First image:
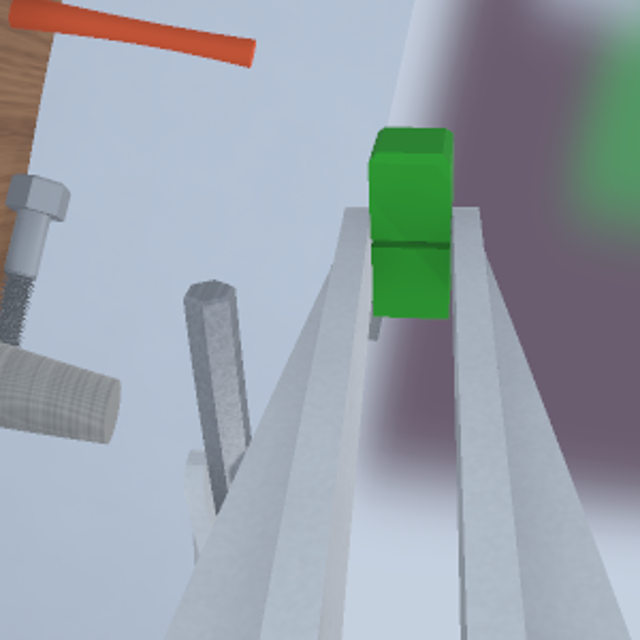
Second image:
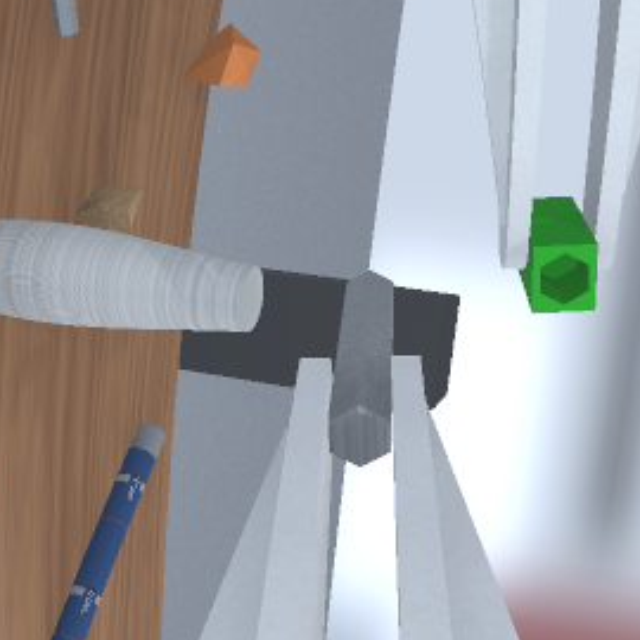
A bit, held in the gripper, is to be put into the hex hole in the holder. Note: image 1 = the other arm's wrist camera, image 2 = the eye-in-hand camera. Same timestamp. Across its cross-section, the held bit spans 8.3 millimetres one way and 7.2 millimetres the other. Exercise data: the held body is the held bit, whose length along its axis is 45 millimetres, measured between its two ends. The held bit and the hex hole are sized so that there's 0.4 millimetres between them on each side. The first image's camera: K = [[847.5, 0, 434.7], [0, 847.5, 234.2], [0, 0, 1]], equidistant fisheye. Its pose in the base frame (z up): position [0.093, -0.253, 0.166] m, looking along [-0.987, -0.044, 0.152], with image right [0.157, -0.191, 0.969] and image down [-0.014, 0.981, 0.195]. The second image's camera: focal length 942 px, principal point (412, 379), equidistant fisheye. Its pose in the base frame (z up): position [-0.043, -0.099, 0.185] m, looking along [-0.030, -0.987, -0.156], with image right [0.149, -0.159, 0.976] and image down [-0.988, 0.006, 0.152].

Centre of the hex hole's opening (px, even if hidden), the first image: (413, 296)
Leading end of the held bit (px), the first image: (209, 290)
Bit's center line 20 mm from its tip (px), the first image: (222, 399)
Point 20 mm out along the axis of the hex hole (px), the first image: (415, 404)
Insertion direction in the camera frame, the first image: [0.00, -0.89, -0.46]
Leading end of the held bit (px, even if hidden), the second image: (370, 293)
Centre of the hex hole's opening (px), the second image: (564, 279)
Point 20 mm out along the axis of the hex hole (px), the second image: (589, 337)
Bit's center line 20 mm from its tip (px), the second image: (366, 346)
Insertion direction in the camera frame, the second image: [-0.03, -0.50, 0.87]
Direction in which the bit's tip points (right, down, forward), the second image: [-0.01, -0.45, 0.89]
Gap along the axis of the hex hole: 0.6 mm
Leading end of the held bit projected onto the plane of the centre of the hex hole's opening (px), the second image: (370, 291)
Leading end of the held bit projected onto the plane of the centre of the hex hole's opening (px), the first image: (208, 286)
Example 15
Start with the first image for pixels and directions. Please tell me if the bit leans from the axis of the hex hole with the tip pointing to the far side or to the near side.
Far side
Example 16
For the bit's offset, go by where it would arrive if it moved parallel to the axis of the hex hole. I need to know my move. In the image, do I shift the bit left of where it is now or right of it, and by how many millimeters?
Right of it, 30.1 mm
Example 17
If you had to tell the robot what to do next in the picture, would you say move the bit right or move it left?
I'd say move it right.
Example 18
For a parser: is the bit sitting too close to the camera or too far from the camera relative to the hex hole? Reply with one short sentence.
It is too far from the camera.
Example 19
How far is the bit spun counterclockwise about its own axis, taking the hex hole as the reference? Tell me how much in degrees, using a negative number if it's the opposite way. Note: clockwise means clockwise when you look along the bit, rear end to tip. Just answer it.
-2
